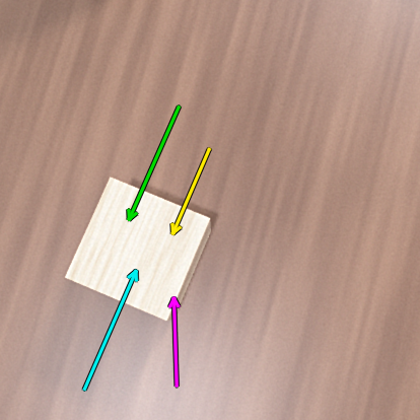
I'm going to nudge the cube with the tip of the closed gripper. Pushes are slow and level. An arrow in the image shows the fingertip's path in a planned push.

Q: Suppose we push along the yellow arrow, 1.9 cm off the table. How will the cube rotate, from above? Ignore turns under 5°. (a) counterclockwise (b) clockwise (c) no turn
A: b
